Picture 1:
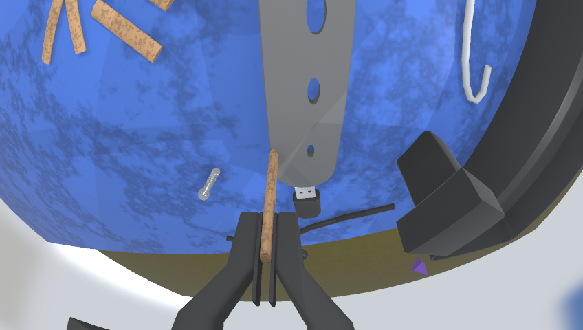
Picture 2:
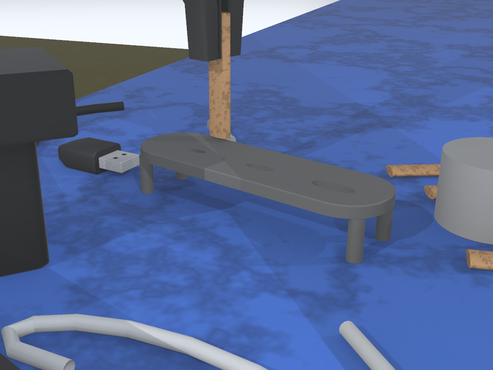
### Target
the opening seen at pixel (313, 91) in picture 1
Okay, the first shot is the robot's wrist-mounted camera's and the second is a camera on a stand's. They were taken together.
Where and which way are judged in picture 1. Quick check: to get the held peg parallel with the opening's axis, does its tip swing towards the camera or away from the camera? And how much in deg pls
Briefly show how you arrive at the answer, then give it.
If it were straight, the held peg would be seen about 43° from end-on
It's seen about 43° from end-on
Its back end leans 43 - 43 = 0°
Answer: 0°
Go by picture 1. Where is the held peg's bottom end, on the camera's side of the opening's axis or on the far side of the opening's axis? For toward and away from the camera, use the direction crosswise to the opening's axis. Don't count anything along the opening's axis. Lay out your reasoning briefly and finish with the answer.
Picture 1: tip at (273, 157), opening at (313, 91)
Picture 2: tip at (219, 136), opening at (259, 167)
Let g be the gap along the axis, d the offset away from picture 1's camera, and s the offset to the right in picture 1
s ≈ -15.8 mm
In picture 1 it looks 24.9 mm out along the axis: 0.44 g + 0.88 d + 0.2 s = 24.9
In picture 2 it looks 11.6 mm out along the axis: 0.94 g + 0.2 d - 0.27 s = 11.6
Solving: g = 1.1 mm, d = 31.3 mm
Answer: Far side
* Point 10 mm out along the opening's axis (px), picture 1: (316, 104)
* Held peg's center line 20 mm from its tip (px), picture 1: (270, 193)
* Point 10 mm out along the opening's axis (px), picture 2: (260, 139)
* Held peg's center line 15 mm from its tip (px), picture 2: (219, 98)
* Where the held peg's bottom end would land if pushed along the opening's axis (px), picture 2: (220, 139)
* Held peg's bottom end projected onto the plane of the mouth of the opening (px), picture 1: (274, 156)
